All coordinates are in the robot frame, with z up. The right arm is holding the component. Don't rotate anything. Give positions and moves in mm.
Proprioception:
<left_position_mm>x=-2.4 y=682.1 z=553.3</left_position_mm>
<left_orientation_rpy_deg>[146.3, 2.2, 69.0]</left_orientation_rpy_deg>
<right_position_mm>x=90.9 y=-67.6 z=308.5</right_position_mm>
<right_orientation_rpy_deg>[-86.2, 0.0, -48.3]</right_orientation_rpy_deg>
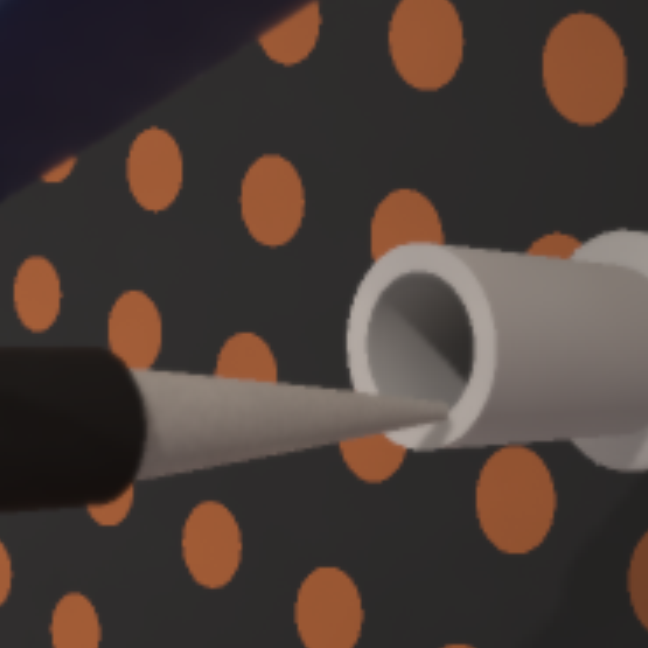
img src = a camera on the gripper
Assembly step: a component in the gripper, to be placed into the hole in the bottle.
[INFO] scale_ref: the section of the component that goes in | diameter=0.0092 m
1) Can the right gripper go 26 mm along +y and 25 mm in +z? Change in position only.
x=0.0 y=26.0 z=25.0

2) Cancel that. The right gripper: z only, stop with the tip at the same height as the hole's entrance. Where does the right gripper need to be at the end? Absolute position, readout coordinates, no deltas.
x=90.9 y=-67.6 z=305.9
